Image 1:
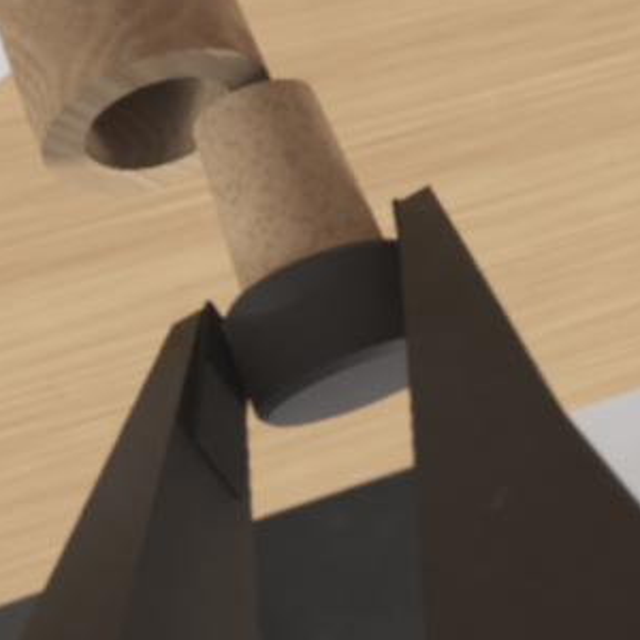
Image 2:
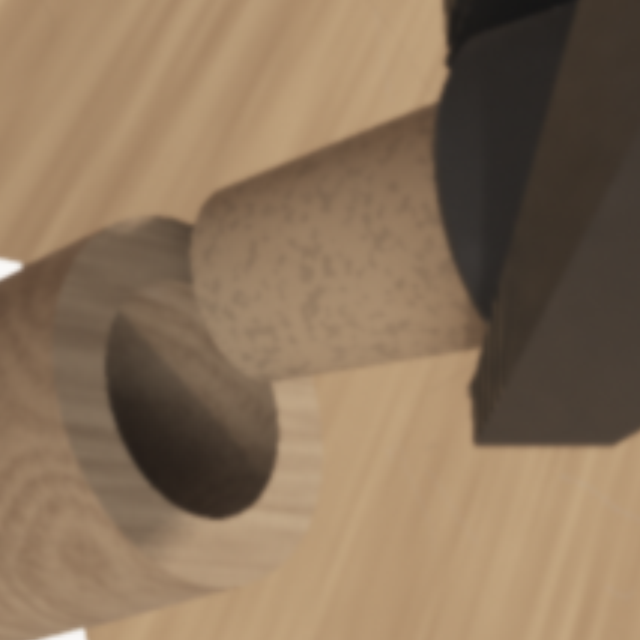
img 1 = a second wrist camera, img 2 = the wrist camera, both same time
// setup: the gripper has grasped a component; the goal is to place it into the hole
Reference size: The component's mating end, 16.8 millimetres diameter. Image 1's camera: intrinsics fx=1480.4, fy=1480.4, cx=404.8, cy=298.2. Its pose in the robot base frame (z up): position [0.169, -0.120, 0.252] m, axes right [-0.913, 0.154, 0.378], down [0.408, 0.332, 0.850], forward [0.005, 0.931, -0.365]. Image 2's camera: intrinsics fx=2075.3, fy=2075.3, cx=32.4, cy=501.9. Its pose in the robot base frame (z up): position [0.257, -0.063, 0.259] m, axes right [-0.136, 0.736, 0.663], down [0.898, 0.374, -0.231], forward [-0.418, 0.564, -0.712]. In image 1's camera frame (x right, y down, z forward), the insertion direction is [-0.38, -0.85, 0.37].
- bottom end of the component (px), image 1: x=253, y=112
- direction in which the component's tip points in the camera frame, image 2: [-0.74, 0.16, 0.65]
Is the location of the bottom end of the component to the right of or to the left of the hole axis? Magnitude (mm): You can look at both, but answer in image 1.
right, 10.3 mm
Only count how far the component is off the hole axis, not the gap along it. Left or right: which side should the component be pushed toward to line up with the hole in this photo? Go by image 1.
left
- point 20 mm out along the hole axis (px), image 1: x=219, y=274
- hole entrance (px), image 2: x=195, y=398
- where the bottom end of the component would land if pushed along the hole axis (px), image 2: x=233, y=291
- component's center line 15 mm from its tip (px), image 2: x=430, y=234
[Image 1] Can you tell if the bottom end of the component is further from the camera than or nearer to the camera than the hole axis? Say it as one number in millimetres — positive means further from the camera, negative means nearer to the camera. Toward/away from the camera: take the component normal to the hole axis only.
1.6
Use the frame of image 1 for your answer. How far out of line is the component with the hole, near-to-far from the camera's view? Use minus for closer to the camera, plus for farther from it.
+1.6 mm
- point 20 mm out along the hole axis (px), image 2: x=419, y=315
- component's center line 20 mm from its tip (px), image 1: x=314, y=268
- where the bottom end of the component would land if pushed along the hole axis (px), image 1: x=247, y=99
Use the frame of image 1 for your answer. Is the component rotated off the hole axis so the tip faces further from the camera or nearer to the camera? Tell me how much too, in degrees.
nearer, 6.8°
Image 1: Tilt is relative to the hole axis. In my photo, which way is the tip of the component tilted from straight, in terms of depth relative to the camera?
Toward the camera
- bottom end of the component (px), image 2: x=252, y=283
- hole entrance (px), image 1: x=160, y=125
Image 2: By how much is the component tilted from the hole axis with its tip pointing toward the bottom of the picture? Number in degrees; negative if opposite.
-5.7
